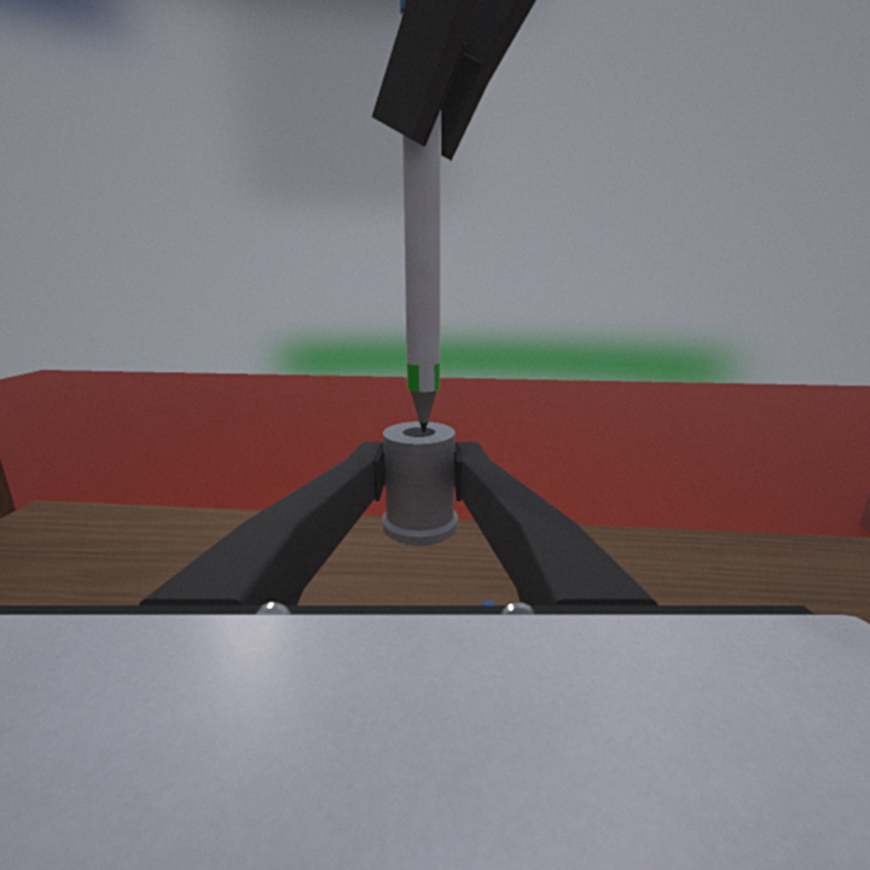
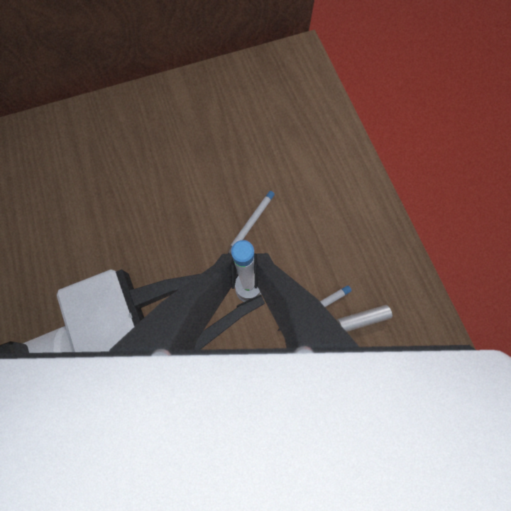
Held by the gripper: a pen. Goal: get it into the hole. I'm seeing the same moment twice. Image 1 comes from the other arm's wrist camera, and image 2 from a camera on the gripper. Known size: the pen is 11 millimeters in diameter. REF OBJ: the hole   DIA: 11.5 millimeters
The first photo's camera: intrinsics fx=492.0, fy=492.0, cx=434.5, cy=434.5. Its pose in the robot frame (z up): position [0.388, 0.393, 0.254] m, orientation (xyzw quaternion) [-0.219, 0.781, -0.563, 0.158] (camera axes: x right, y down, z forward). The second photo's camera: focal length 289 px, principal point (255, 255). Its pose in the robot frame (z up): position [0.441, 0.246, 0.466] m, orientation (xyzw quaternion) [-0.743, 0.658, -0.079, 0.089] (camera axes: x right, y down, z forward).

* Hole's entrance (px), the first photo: (419, 432)
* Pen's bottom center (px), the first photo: (423, 432)
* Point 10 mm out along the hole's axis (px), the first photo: (418, 403)
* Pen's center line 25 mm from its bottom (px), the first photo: (423, 359)
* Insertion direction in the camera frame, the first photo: [0.00, 0.95, 0.31]
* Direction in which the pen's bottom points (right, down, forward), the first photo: [0.00, 0.95, 0.31]
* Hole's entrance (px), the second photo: (248, 284)
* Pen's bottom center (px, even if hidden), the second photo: (248, 286)
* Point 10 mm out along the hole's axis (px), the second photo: (248, 283)
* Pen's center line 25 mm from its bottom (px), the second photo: (247, 282)
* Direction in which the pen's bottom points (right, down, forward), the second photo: [0.00, 0.24, 0.97]
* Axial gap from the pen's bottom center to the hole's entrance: 0 mm
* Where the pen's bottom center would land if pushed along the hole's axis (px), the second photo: (248, 286)
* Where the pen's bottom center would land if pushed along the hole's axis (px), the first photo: (423, 432)
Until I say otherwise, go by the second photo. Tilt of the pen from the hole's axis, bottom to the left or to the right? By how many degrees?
0°
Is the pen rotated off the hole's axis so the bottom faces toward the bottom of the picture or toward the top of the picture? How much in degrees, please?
0°
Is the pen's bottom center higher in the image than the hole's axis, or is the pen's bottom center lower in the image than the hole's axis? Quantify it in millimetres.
Lower, 2 mm
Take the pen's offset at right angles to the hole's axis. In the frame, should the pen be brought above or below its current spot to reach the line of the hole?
Above
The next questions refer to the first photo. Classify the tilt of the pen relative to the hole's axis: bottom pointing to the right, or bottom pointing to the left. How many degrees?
0°
